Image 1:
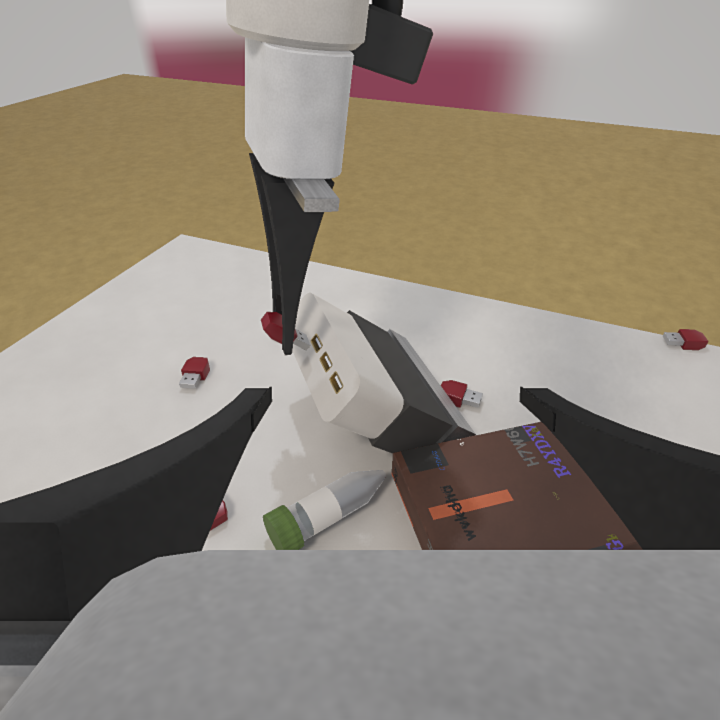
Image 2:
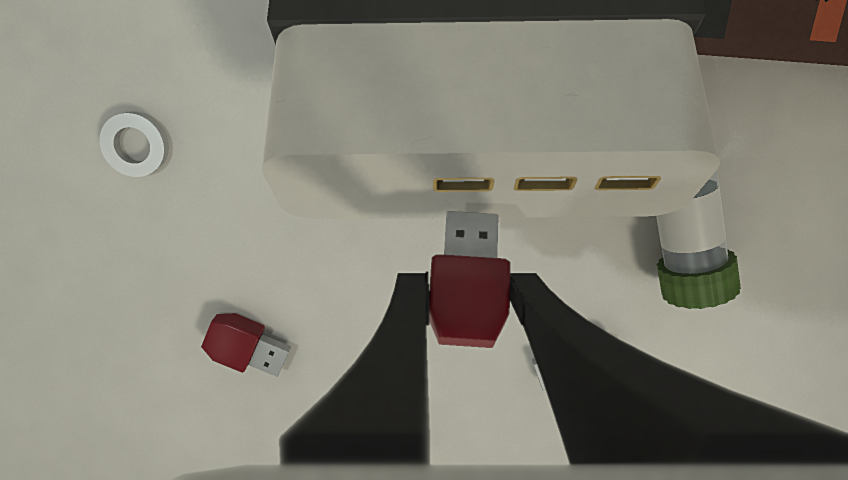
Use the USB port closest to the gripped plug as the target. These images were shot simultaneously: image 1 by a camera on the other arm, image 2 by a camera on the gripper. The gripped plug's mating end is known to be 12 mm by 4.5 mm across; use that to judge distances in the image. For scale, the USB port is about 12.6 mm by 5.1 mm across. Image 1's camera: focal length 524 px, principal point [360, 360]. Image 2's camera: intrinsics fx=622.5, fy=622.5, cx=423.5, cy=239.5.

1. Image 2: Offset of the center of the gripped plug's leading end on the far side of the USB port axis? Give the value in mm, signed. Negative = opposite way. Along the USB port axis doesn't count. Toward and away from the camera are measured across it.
2.0

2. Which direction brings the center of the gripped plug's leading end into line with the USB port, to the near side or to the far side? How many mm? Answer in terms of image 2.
2.0 mm to the near side

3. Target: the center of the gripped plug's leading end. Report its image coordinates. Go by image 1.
[306, 342]

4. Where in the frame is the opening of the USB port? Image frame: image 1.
[316, 343]

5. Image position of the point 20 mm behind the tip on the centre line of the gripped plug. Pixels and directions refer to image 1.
[279, 328]

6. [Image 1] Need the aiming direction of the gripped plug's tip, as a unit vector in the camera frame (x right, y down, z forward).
[0.72, 0.40, 0.57]

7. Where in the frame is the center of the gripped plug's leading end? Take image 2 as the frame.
[471, 216]

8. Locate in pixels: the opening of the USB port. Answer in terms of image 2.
[463, 184]

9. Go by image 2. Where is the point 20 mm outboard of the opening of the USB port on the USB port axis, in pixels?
[465, 263]

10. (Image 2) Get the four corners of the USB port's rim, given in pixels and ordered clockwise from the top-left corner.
[436, 179], [490, 179], [489, 189], [436, 189]

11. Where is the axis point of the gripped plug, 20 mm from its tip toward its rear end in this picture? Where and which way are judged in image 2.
[468, 297]

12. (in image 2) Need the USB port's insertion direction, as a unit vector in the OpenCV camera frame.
[0.00, -0.92, 0.39]

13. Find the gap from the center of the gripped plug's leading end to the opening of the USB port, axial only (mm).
7.3

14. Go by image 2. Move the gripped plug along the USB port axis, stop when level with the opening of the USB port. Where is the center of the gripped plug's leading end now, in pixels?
[471, 188]

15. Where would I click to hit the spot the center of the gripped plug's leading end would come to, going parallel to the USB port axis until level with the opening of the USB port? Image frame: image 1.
[315, 347]

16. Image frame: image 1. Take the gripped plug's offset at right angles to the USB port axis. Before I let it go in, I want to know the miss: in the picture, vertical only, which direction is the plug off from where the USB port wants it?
Down

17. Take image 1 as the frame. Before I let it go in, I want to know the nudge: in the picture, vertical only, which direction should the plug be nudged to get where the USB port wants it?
Up
